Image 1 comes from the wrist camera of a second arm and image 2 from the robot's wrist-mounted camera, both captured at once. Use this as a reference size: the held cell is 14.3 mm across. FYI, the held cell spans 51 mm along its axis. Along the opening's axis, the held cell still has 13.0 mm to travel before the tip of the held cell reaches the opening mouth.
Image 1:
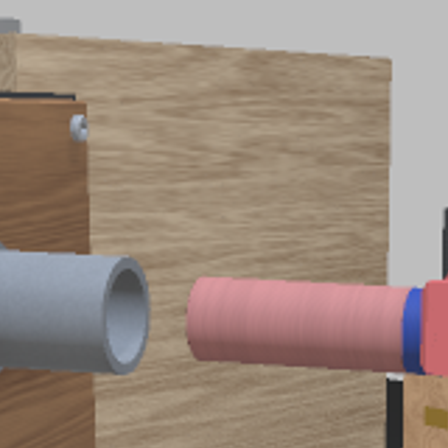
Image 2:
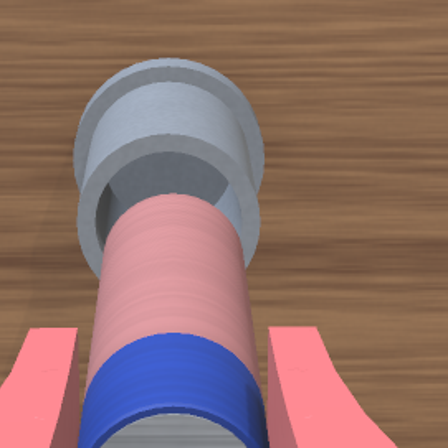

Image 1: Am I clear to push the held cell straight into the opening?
Yes. It's lined up and straight, so guide it straight in.
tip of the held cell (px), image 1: (200, 318)
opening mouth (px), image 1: (126, 316)
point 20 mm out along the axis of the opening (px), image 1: (238, 322)
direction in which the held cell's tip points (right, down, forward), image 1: [-0.98, -0.07, 0.18]
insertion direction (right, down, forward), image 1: [-0.98, -0.07, 0.18]
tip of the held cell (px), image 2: (173, 260)
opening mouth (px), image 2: (168, 222)
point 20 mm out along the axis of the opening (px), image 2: (168, 286)
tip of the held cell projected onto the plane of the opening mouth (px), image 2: (173, 220)
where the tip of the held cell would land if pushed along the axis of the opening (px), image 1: (128, 314)
